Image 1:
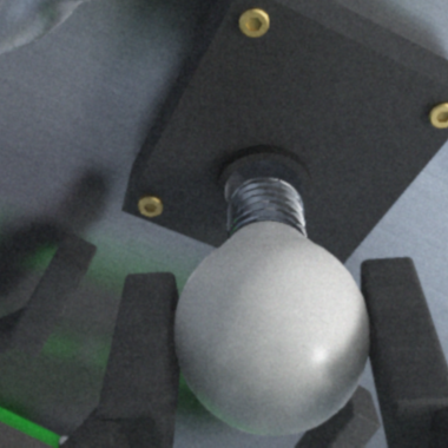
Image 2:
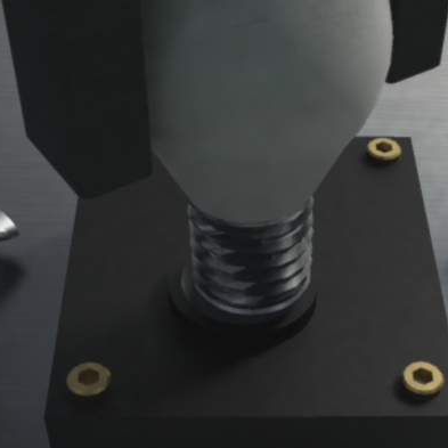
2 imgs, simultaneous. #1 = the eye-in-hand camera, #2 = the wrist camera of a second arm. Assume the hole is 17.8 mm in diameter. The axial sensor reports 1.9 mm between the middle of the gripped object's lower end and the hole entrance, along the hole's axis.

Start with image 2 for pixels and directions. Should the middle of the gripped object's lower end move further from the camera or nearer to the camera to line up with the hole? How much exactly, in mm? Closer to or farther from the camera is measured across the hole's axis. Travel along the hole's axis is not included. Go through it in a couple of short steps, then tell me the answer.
Image 2: leading end at [252, 279], hole at [243, 279]
Image 1: leading end at [265, 206], hole at [264, 192]
Let g be the gap along the axis, d the offset away from image 2's camera, and s the offset to the right in image 2
s ≈ 1.3 mm
In image 2 it looks 0.0 mm out along the axis: 0.72 g + 0.7 d = 0.0
In image 1 it looks 3.0 mm out along the axis: 0.61 g - 0.67 d + 0.43 s = 3.0
Solving: g = 1.9 mm, d = -1.9 mm
So: Further, 1.9 mm

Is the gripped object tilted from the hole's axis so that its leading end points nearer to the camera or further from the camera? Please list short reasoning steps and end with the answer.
If it were straight, the gripped object would be seen about 46° from end-on
It's seen about 49° from end-on
Its tail end leans 49 - 46 = 3° further from the camera, so its leading end points nearer to the camera
So: Nearer

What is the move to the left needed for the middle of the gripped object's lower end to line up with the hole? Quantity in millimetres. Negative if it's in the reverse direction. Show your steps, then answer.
Leading end at [252, 279], hole at [243, 279]
Gap along the axis ≈ 1.9 mm
Pushed straight in, it lands at [252, 289]
Its miss has a component of 9.1 px to the right
Scale that way ≈ 6.91 px/mm
Offset = 9.1 / 6.91 = 1.3 mm
So: 1.3
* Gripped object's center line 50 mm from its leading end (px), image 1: [273, 389]
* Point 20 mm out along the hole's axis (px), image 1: [267, 253]
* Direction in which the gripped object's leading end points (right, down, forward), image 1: [0.03, -0.51, 0.86]
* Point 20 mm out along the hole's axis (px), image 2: [244, 169]
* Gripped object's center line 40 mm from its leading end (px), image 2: [246, 18]
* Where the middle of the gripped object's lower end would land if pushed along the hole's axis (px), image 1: [264, 201]

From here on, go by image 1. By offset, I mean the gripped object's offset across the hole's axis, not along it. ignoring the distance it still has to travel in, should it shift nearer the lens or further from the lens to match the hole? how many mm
nearer the lens, 2.4 mm

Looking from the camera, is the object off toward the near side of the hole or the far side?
Far side

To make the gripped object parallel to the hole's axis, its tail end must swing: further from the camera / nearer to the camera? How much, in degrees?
Further, 3°

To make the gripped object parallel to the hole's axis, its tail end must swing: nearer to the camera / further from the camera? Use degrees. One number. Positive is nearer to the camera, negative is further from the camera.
-3
